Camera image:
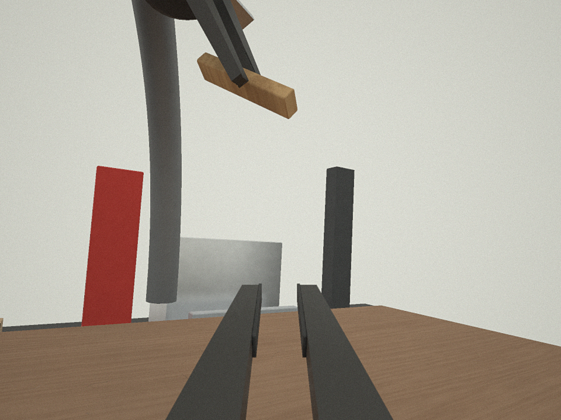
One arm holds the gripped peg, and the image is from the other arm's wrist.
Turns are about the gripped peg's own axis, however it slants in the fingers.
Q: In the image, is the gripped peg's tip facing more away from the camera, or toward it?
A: Toward
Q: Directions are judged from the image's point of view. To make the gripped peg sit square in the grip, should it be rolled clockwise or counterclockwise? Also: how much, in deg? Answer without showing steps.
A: 29° counterclockwise
